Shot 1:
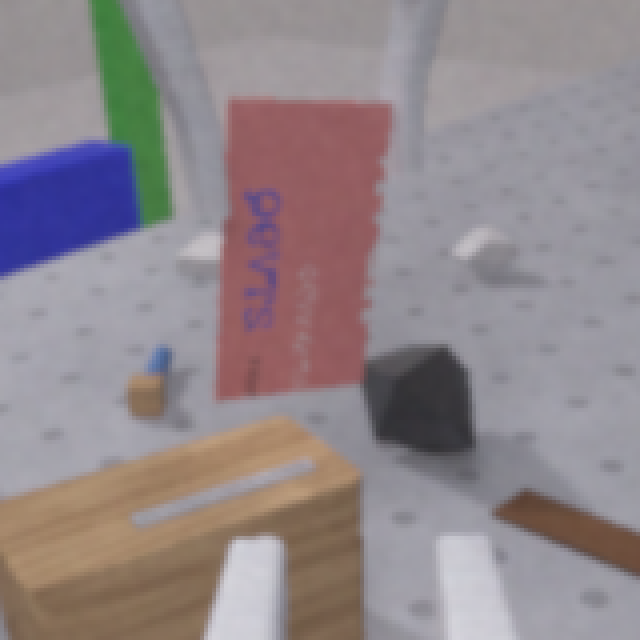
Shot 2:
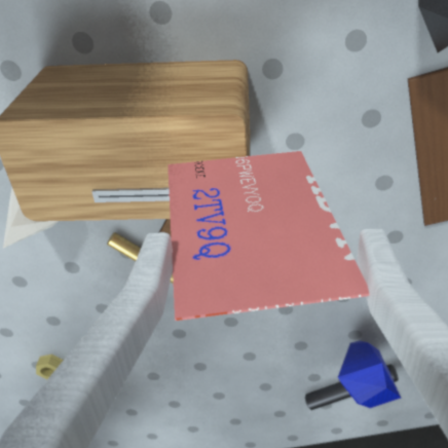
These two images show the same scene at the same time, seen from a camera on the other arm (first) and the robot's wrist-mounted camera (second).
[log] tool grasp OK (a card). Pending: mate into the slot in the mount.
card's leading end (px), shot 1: x=290, y=392
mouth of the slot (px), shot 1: x=225, y=490
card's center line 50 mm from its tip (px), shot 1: x=303, y=231
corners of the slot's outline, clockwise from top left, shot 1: x=144, y=515, x=300, y=464, x=302, y=466, x=145, y=517
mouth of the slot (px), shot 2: x=157, y=195
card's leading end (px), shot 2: x=235, y=158
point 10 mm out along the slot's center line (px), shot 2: x=154, y=208
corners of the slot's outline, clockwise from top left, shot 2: x=100, y=195, x=214, y=193, x=214, y=195, x=101, y=197
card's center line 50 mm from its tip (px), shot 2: x=254, y=230
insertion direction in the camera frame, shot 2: [0.02, -0.64, 0.76]
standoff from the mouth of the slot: 12 mm
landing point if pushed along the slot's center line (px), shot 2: x=236, y=144
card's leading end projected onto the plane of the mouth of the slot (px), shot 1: x=292, y=425
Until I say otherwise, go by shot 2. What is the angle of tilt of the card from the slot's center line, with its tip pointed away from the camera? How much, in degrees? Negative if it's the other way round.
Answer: +3
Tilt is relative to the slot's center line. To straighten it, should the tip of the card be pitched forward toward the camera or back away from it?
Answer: The tip should be pitched forward toward the camera.
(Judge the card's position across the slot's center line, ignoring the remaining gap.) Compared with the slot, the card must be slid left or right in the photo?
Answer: Left
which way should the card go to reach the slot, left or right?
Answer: left
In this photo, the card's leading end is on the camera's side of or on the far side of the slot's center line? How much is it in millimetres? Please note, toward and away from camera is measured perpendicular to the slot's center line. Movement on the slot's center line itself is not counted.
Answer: camera's side, 33 mm
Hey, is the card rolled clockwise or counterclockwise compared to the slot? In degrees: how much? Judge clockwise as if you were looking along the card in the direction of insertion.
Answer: 0°
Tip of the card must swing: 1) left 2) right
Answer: 2
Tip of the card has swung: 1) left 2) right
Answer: 1
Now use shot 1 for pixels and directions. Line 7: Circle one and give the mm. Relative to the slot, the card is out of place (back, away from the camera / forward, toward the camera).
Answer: Back, away from the camera, 38 mm
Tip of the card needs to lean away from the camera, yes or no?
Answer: Yes
